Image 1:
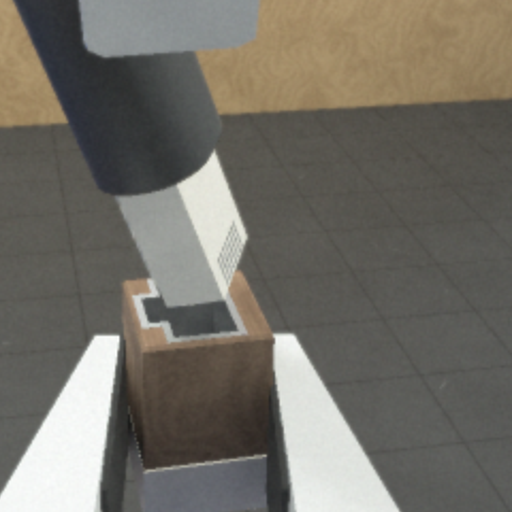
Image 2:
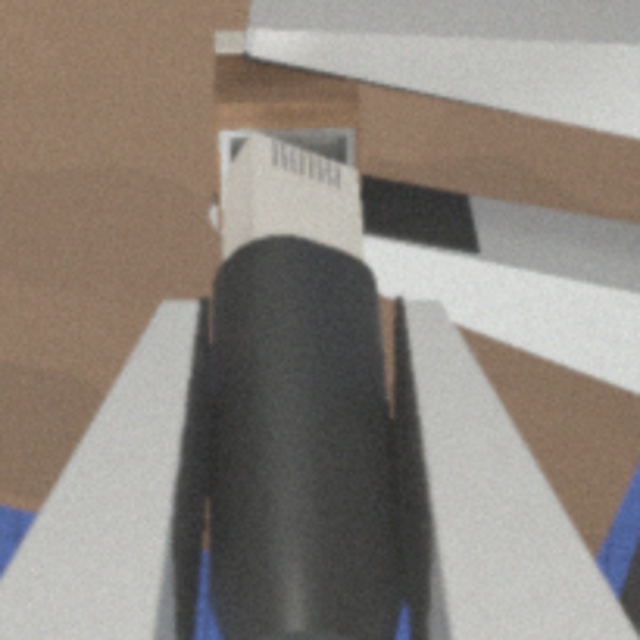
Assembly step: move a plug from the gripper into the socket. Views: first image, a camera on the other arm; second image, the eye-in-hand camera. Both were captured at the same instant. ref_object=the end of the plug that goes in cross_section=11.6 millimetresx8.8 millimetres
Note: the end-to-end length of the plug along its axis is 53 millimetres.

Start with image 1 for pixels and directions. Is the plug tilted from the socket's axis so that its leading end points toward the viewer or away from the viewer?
Away
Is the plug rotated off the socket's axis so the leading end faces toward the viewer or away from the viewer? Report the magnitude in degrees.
Away, 4.1°
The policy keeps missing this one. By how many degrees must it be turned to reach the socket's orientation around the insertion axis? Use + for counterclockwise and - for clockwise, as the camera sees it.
27.4°
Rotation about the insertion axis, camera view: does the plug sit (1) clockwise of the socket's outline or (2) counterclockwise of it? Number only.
1
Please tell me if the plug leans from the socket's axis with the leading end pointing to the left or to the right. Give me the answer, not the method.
Right
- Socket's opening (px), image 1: [195, 306]
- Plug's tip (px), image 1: [208, 272]
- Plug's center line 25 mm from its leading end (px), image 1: [126, 72]
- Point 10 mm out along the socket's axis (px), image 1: [196, 226]
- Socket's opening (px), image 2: [288, 168]
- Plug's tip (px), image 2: [290, 171]
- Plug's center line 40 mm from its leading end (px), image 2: [304, 518]
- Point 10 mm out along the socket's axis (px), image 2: [291, 209]
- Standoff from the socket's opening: 4 mm
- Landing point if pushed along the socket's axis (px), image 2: [288, 155]
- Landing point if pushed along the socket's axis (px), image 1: [208, 305]
